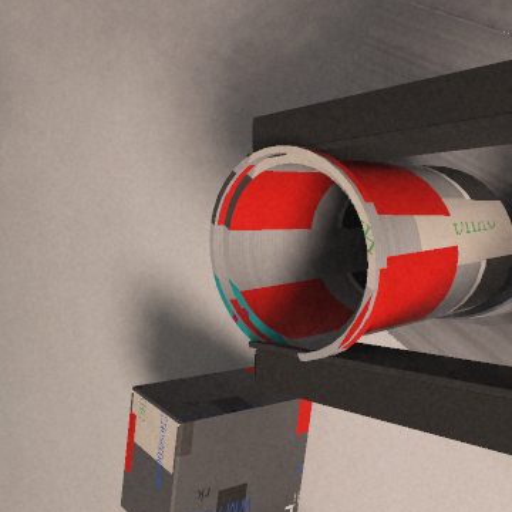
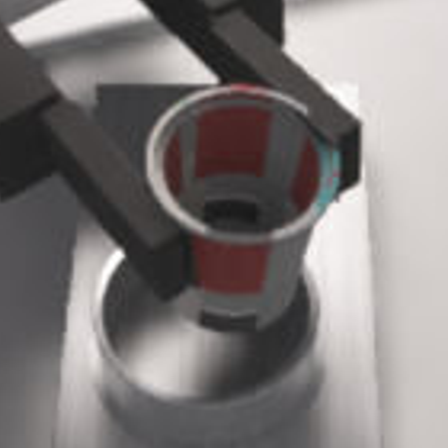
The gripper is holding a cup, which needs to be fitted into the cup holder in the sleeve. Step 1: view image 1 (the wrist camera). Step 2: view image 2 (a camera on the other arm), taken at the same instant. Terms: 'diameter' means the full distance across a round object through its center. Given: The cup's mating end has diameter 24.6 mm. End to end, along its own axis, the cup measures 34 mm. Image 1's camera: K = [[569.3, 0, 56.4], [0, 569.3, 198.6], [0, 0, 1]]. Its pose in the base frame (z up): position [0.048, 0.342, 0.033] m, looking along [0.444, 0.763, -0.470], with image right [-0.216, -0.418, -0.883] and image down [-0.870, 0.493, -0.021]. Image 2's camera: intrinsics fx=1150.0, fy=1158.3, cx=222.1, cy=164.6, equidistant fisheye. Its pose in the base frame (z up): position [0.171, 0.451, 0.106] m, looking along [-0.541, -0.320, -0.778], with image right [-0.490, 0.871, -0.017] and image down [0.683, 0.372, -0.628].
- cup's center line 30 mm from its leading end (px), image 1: x=299, y=250
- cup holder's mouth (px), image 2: x=205, y=304
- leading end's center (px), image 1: x=431, y=238

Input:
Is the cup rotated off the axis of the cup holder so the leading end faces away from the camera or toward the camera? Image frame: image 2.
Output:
away

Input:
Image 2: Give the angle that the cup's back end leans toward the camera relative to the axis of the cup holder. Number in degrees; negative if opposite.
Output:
2

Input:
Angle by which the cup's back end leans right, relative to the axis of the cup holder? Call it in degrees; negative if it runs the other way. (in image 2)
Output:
4

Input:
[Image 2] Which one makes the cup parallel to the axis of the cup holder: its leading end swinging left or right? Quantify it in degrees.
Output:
right, 4 degrees
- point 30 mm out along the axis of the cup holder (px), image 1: x=303, y=195
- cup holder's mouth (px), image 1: x=420, y=199
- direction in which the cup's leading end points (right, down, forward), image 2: [-0.06, 0.60, 0.80]
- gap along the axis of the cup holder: 1.2 mm

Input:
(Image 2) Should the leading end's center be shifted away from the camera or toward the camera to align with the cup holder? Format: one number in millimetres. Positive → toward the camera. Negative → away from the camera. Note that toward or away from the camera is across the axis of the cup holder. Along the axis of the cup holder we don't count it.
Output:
5.4

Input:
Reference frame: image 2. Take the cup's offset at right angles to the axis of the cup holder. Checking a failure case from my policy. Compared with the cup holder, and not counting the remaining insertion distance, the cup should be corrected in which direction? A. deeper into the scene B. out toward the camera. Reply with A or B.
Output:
B
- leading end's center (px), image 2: x=229, y=274
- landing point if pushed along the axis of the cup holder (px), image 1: x=435, y=238
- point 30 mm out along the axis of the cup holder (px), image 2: x=199, y=203
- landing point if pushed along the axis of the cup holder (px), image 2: x=229, y=277

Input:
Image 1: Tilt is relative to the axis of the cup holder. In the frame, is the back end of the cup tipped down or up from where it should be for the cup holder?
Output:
down

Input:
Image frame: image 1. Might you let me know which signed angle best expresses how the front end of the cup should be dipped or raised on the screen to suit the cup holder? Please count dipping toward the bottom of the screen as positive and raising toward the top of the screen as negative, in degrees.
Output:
+3°
